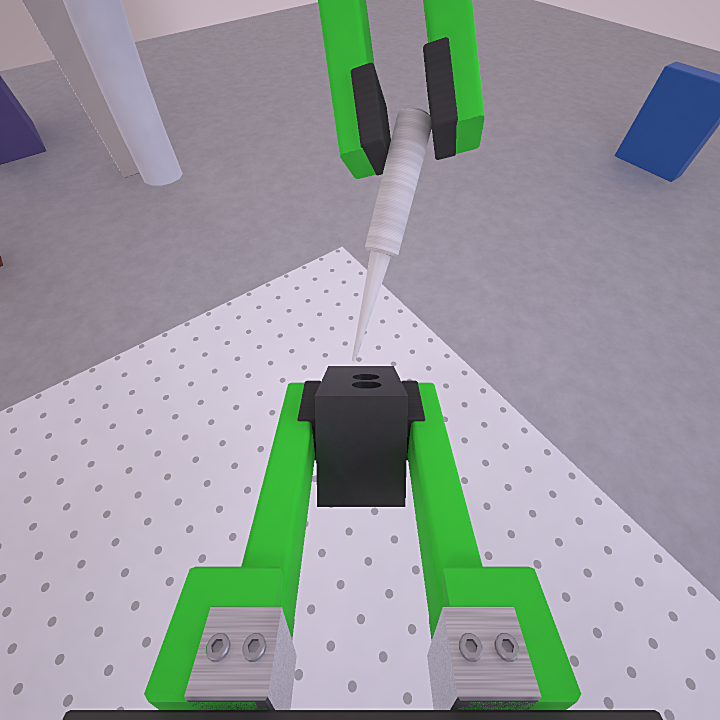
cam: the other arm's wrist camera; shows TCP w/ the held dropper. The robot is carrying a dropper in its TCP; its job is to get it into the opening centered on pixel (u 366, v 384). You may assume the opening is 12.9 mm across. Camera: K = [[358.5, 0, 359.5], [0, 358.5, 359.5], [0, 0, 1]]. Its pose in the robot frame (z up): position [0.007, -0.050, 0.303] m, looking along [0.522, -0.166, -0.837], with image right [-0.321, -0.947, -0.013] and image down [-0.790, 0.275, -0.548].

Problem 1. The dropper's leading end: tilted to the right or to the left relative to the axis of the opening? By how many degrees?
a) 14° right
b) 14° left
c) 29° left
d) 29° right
b
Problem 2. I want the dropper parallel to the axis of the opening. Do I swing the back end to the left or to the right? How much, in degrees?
14° left
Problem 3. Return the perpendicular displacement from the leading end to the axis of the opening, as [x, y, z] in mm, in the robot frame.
[4.6, -7.2, -7.1]
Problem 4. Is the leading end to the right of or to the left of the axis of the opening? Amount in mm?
5.4 mm left
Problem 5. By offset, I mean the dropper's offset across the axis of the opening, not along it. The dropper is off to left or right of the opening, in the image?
Left
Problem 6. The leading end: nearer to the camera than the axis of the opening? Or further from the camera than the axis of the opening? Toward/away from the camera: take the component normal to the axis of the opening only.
nearer
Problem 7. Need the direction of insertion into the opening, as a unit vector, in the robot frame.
[-0.69, 0.24, -0.69]
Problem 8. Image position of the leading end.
(353, 360)
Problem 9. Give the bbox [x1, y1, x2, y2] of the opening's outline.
[351, 381, 381, 388]
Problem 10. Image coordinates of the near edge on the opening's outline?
(366, 388)
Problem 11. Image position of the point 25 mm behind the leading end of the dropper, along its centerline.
(369, 299)
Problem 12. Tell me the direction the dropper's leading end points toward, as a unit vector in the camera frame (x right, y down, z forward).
[-0.25, 0.95, 0.19]
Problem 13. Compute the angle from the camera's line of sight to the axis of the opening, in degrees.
76
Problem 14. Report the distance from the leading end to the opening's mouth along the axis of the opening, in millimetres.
12.2
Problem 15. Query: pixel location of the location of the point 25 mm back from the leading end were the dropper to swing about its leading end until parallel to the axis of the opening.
(353, 296)
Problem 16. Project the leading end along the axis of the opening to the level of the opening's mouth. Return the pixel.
(353, 390)
